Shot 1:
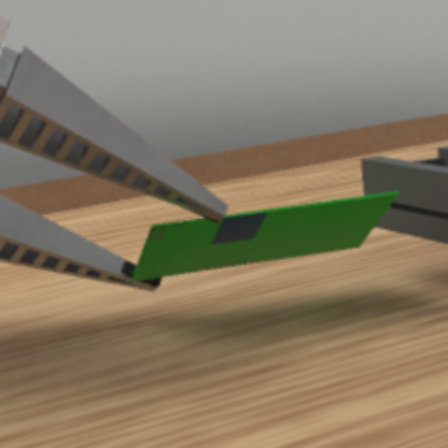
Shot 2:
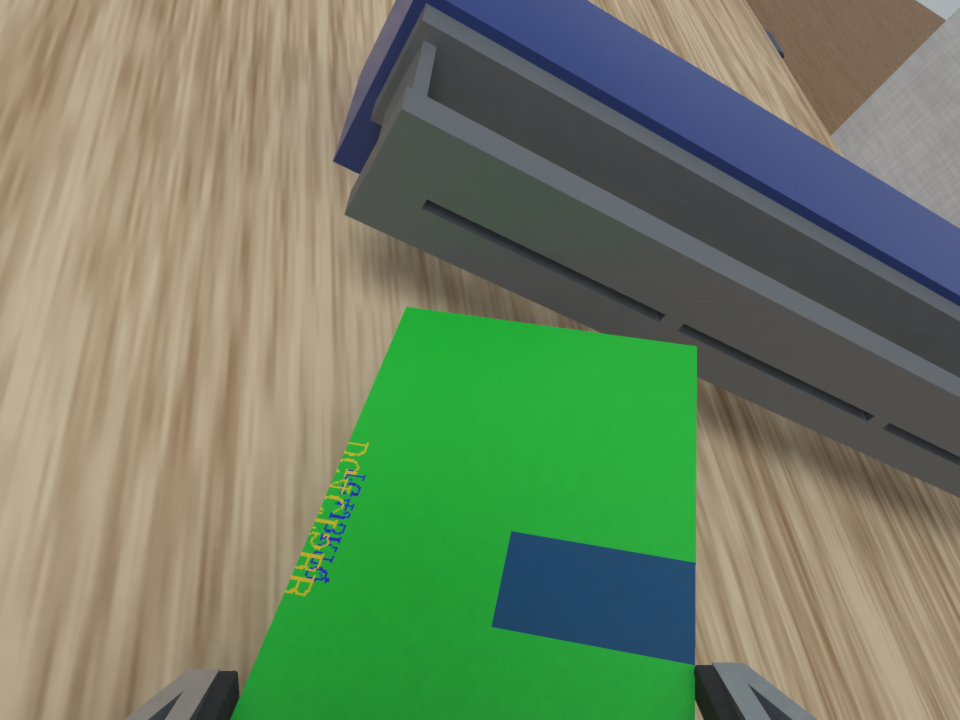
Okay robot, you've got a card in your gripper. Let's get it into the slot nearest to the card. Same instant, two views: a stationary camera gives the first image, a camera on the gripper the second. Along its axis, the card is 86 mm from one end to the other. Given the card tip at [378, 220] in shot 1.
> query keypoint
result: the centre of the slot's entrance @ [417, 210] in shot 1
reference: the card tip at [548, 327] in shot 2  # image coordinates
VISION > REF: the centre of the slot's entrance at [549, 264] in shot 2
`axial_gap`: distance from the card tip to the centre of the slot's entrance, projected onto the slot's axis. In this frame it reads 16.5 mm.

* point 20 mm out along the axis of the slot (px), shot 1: [369, 218]
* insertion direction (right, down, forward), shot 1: [0.82, -0.21, 0.53]
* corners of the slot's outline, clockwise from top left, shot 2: [427, 199], [665, 314], [658, 322], [421, 208]
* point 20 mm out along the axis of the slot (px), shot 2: [550, 335]
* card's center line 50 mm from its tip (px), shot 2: [500, 550]
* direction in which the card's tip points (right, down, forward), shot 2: [0.20, -0.66, 0.73]
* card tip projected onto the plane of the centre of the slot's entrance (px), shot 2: [547, 269]
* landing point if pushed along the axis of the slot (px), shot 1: [417, 213]
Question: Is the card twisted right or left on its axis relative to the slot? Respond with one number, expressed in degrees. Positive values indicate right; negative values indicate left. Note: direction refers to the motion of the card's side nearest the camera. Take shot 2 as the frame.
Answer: -29
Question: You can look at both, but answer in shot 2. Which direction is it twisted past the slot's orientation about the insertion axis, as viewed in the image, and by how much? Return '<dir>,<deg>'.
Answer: counterclockwise,29
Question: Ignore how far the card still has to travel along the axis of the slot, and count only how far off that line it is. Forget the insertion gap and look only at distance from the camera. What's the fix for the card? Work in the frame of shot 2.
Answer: Move it toward the camera.
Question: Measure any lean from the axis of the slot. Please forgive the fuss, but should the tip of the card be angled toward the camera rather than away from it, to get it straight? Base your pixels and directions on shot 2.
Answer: Yes
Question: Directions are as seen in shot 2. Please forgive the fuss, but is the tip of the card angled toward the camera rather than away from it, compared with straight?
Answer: No
